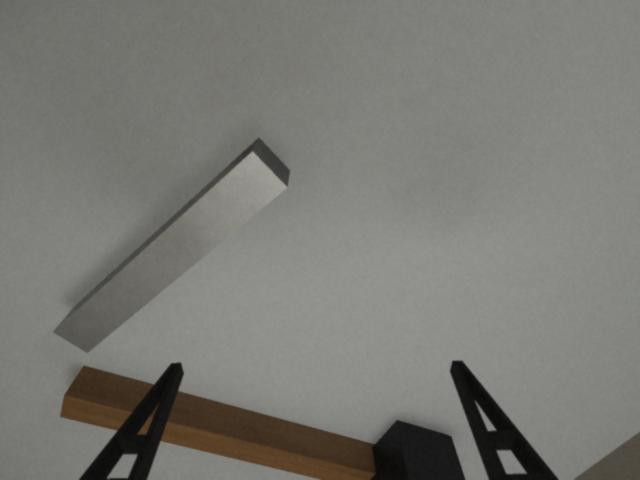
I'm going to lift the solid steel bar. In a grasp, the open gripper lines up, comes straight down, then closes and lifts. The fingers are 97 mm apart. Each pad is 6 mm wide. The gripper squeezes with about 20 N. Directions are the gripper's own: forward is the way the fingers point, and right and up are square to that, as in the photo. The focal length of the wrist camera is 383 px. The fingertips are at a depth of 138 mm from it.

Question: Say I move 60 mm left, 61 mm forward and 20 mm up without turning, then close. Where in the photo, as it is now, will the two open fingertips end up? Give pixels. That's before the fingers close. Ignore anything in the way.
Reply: (85, 235) and (291, 234)

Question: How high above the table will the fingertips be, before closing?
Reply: 12 mm

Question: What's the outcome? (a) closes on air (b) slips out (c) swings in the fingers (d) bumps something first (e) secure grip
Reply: c
